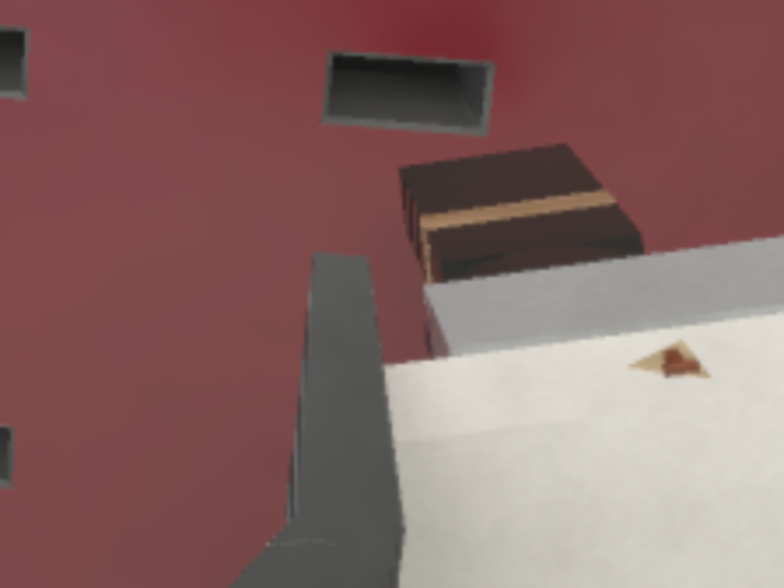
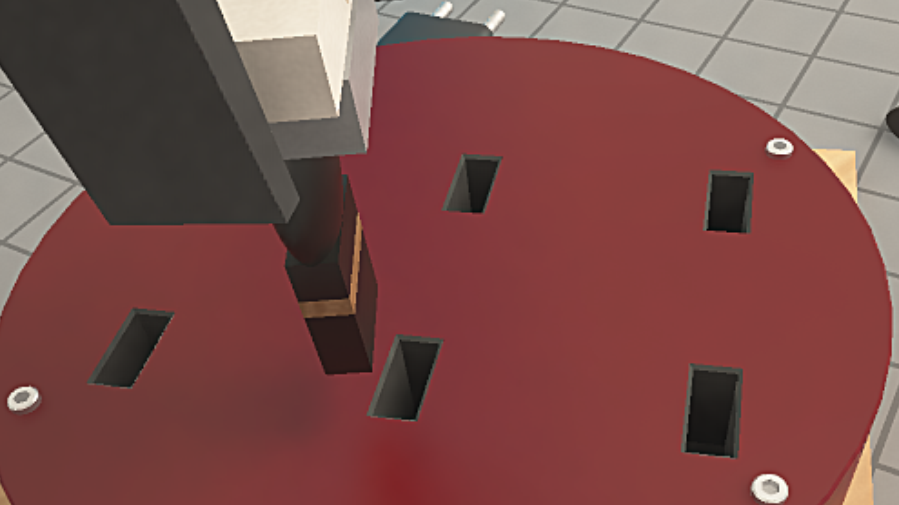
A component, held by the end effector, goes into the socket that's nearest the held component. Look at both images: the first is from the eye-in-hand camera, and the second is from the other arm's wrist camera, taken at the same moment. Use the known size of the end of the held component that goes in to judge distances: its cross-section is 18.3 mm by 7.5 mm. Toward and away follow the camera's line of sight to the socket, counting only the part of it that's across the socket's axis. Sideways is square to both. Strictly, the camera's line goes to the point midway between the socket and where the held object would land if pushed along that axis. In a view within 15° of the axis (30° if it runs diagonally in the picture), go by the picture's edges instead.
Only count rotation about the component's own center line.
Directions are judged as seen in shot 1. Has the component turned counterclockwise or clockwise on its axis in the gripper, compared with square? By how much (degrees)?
12.6 degrees counterclockwise
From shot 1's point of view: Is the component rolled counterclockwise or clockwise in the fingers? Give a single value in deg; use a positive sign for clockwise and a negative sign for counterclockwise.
-12.6
